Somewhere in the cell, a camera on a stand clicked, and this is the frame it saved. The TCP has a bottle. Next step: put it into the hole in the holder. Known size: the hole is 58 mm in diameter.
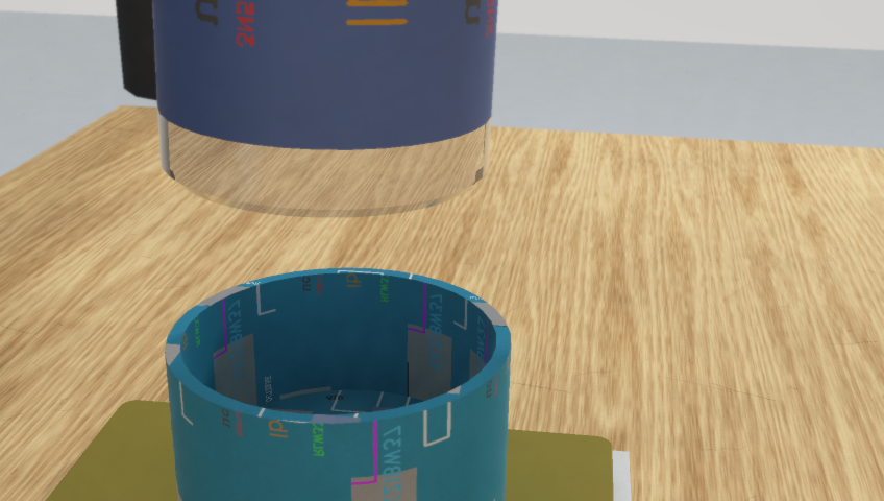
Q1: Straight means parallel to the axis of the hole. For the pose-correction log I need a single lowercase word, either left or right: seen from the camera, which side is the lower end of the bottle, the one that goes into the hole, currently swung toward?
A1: left
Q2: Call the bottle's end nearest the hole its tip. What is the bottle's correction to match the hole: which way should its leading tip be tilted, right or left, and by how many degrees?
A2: Right, 2 degrees
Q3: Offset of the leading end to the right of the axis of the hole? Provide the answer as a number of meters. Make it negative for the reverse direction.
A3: -0.002
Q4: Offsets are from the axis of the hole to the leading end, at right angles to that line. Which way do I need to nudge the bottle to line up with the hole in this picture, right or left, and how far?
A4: Right, 2 mm
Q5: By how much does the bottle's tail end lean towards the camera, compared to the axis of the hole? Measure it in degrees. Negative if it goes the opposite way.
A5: -1
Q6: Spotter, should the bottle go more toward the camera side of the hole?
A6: No
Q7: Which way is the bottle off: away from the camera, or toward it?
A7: toward
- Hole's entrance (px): (340, 334)
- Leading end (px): (326, 168)
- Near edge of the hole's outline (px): (342, 414)
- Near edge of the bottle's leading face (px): (327, 217)
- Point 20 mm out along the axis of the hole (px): (337, 233)
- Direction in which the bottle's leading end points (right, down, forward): [-0.04, 0.93, 0.36]
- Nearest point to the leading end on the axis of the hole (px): (336, 166)
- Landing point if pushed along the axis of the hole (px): (331, 336)
